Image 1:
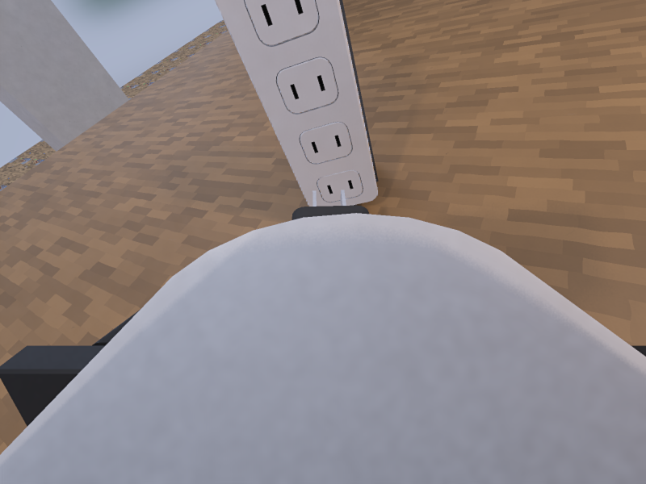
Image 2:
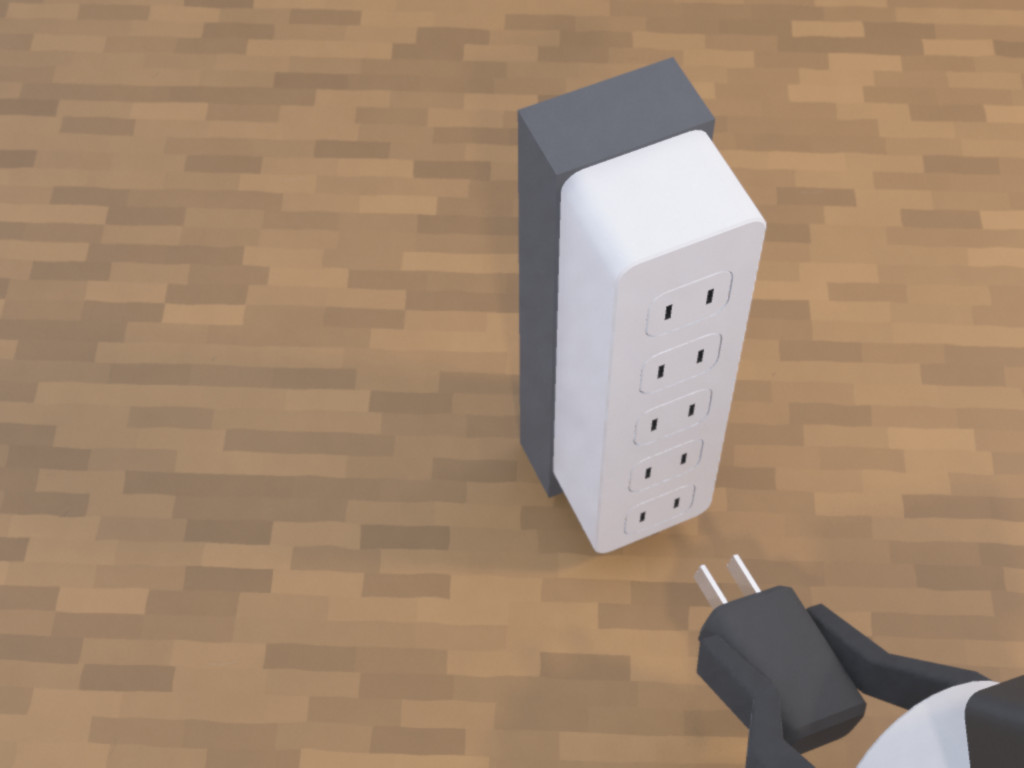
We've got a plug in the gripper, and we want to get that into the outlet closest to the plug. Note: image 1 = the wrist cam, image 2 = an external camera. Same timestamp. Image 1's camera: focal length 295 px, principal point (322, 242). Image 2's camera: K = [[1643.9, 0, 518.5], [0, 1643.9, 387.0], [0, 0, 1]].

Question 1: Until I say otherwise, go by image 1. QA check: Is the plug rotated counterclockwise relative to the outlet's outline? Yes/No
No
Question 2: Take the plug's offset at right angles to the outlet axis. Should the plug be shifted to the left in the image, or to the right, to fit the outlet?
It should be shifted to the left.
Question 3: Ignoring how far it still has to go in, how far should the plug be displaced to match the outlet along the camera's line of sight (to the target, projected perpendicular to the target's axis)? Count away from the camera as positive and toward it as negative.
-4.7 mm
